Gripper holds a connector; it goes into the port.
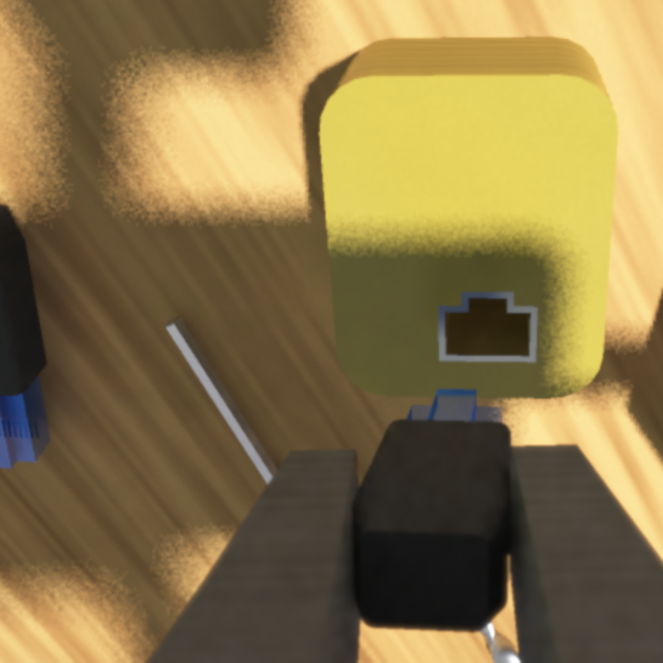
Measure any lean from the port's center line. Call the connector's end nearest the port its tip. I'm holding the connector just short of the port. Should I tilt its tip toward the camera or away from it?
Toward the camera.
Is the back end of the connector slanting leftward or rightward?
It slants leftward.
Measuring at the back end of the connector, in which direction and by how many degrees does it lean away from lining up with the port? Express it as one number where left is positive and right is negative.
+2°
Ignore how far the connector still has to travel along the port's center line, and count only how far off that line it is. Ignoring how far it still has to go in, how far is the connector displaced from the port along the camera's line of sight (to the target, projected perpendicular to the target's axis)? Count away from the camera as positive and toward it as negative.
+5.5 mm
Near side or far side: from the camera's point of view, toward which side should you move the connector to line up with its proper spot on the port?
Near side
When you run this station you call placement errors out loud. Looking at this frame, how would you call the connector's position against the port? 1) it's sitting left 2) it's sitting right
1
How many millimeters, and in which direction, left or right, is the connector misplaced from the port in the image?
3.5 mm, left
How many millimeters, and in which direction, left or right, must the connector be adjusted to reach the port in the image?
3.5 mm, right
